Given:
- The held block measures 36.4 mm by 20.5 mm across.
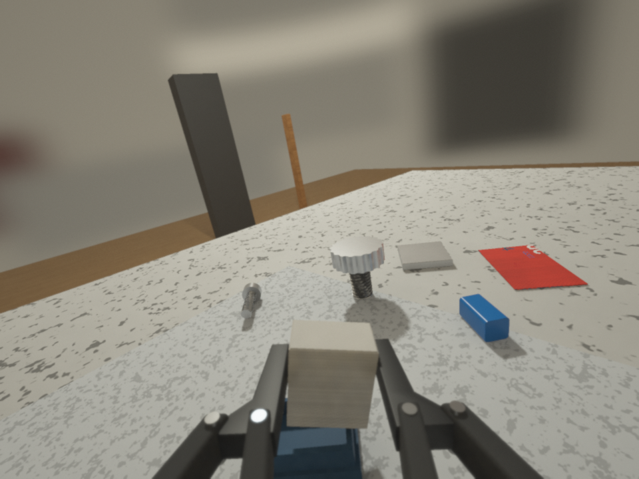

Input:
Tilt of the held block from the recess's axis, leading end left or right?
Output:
Left

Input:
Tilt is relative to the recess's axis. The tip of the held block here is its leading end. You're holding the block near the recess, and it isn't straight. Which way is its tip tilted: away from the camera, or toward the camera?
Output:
away

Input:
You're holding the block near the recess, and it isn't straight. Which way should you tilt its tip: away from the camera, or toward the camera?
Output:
toward

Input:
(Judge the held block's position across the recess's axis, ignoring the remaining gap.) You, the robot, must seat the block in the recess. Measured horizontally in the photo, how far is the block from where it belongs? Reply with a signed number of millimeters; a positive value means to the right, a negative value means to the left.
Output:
+13 mm

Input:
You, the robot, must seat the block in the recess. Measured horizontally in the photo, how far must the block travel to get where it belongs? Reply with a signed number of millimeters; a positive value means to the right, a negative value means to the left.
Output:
-13 mm

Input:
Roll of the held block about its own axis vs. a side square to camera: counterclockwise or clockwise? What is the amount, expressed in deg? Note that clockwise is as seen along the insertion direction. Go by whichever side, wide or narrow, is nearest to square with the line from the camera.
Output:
Counterclockwise, 6 degrees

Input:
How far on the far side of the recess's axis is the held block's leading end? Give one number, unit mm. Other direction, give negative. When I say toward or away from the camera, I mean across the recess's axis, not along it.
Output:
-3

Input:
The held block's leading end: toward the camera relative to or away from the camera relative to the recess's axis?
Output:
Toward

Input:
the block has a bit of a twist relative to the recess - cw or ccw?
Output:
ccw

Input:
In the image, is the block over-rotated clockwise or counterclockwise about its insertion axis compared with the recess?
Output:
counterclockwise
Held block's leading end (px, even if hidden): [326, 408]
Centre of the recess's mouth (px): [302, 421]
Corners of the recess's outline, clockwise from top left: [266, 403], [343, 395], [346, 443], [255, 452]
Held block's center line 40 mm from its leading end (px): [332, 340]
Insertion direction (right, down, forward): [0.17, 0.93, 0.33]
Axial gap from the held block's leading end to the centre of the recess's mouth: 7 mm
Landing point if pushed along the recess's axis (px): [328, 419]
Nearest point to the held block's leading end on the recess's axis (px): [300, 411]
